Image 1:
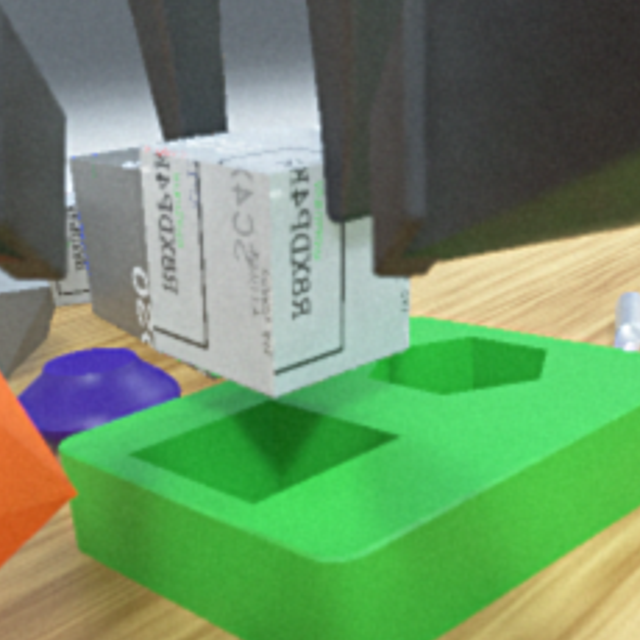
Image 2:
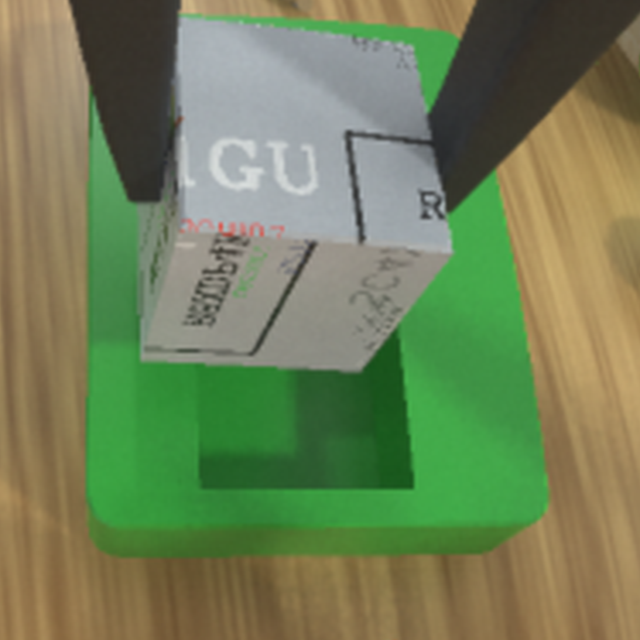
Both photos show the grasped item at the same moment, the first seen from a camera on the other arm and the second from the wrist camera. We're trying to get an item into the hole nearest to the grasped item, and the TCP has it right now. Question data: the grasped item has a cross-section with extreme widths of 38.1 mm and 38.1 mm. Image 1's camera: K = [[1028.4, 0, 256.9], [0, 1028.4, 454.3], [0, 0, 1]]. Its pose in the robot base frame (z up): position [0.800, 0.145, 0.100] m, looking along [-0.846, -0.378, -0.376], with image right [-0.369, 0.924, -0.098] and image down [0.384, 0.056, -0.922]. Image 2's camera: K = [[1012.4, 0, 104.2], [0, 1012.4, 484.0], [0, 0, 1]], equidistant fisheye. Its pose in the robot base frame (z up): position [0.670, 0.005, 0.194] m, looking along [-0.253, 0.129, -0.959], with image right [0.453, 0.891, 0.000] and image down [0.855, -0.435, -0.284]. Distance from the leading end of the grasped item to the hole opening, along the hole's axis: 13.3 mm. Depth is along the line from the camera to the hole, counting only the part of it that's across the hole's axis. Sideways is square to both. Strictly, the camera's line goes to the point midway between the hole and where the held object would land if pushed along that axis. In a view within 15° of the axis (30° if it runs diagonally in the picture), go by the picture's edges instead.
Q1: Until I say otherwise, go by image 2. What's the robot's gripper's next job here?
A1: Swing the item's tail end 5° left and 3° closer to the camera, pivoting on its lower end. Shift the item 0.0169 m right and 0.0115 m closer to the camera. Then push it straight in.
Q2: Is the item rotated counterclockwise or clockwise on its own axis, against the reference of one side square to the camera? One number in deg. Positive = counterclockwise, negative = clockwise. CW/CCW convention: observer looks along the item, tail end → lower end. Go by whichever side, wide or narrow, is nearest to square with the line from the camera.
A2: +24
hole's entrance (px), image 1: (262, 445)
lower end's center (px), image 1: (280, 351)
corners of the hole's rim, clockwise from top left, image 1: (126, 454), (270, 399), (402, 436), (253, 504)
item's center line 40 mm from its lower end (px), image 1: (276, 158)
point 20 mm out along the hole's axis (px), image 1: (252, 349)
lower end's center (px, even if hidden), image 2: (245, 268)
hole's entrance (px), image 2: (302, 386)
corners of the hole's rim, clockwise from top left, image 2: (192, 289), (394, 294), (414, 489), (199, 489)
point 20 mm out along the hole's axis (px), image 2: (324, 341)
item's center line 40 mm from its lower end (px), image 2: (304, 135)
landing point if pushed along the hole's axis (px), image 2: (236, 302)
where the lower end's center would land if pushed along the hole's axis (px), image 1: (286, 409)
